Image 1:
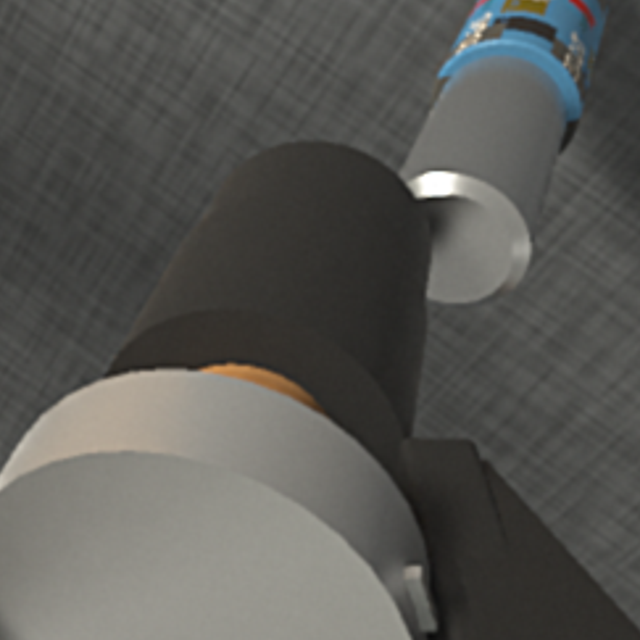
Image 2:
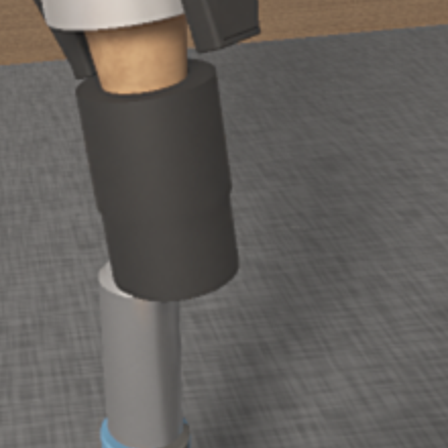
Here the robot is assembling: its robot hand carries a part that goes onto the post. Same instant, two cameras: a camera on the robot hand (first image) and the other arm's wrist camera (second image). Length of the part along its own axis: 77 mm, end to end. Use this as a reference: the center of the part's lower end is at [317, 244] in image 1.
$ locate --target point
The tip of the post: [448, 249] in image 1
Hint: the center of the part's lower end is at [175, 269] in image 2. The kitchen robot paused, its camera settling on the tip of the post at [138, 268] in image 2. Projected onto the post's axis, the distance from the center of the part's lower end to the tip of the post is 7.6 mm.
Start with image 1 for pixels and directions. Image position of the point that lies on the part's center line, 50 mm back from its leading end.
[241, 458]
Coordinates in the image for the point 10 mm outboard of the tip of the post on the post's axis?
[434, 285]
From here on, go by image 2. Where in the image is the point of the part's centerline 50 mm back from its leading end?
[143, 72]
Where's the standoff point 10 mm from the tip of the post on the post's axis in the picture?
[137, 234]
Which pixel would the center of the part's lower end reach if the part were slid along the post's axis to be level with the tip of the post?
[176, 296]
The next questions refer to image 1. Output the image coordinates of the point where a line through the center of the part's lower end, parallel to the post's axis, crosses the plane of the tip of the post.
[331, 219]
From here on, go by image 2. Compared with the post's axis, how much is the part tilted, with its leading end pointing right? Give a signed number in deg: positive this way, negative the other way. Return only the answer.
7
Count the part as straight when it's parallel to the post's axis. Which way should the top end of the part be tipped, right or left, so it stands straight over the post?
It should be tipped right.
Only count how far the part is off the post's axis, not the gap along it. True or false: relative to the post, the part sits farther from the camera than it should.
False
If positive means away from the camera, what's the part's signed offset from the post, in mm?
-13.6 mm
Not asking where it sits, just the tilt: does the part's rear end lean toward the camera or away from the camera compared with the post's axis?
away
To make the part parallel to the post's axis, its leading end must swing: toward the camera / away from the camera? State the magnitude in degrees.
away, 3 degrees
